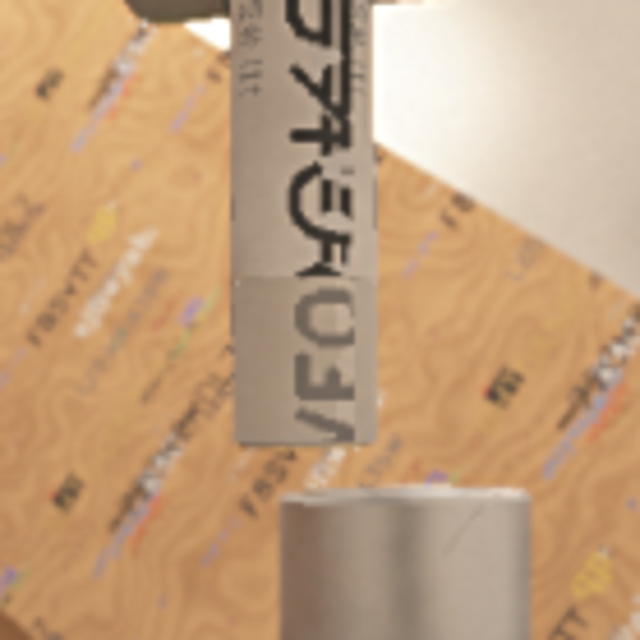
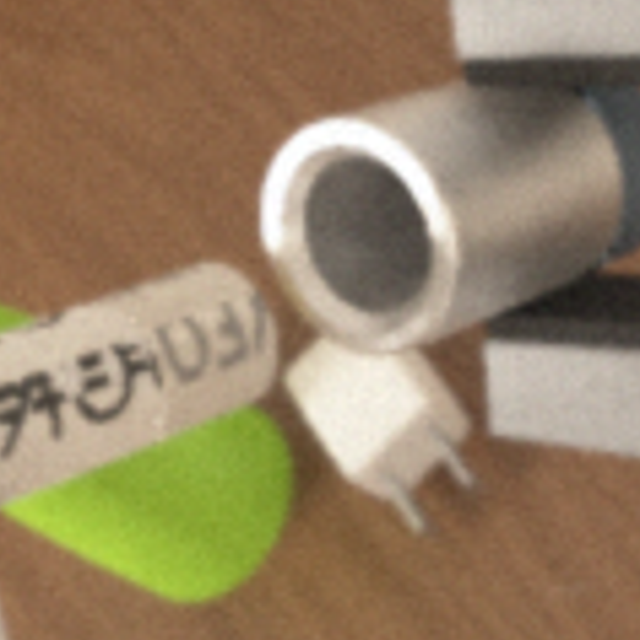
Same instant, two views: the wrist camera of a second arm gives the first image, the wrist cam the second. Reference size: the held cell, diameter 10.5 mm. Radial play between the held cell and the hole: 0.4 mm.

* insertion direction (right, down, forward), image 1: [0.01, 1.00, 0.03]
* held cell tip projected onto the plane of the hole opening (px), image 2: [251, 323]
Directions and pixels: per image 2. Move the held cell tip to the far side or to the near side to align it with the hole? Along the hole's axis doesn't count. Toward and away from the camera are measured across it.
near side
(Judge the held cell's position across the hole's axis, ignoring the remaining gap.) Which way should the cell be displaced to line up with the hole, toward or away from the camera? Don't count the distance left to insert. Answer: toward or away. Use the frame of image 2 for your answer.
toward
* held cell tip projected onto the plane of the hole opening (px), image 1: [305, 485]
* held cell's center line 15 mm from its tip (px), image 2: [74, 390]
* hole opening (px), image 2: [354, 239]
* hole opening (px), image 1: [404, 492]
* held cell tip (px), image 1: [305, 447]
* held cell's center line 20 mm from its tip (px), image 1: [303, 168]
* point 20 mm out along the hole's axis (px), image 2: [150, 312]
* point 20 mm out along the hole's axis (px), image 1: [403, 187]
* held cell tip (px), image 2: [225, 333]
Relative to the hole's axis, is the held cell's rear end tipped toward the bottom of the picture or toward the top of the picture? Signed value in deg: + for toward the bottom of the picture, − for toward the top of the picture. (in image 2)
0
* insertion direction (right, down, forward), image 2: [0.78, -0.31, 0.54]
